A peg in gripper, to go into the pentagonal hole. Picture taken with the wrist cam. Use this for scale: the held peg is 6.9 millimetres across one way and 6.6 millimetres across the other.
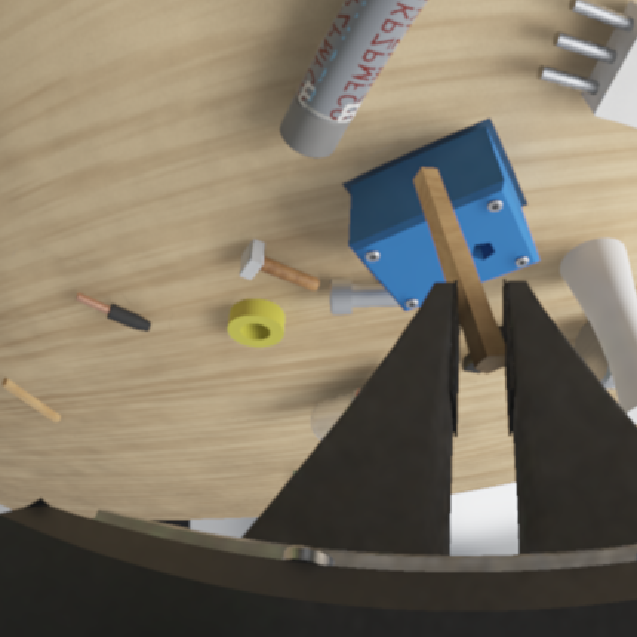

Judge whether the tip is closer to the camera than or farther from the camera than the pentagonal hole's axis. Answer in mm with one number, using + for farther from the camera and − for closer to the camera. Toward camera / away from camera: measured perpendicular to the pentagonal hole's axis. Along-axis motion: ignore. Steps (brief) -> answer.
Tip at x=426, y=177, pentagonal hole at x=483, y=251
Gap along the axis ≈ 3.1 mm
Pushed straight in, it lands at x=425, y=170
Its miss has a component of 90.0 px closer to the camera
Scale that way ≈ 2.59 px/mm
Offset = 90.0 / 2.59 = 34.7 mm
Final answer: -34.7

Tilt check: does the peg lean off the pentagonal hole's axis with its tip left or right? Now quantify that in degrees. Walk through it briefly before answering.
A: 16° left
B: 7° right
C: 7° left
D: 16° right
Tip at x=426, y=177
50 mm back along its center line: x=481, y=330
If it were straight, that would be at x=449, y=332
The difference has a component of 31.5 px right
At about 5.17 px/mm, that's 31.5 / 5.17 = 6.1 mm
Its rear end leans asin(6.1 / 50) = 7° that way, so its tip points left
Final answer: C

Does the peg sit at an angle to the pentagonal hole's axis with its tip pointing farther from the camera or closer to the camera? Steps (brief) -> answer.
Tip at x=426, y=177
50 mm back along its center line: x=481, y=330
If it were straight, that would be at x=449, y=332
The difference has a component of 6.1 px farther from the camera
At about 2.99 px/mm, that's 6.1 / 2.99 = 2.0 mm
Its rear end leans asin(2.0 / 50) = 2° that way, so its tip points closer to the camera
Final answer: closer

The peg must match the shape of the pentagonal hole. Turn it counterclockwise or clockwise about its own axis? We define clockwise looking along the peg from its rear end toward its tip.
counterclockwise
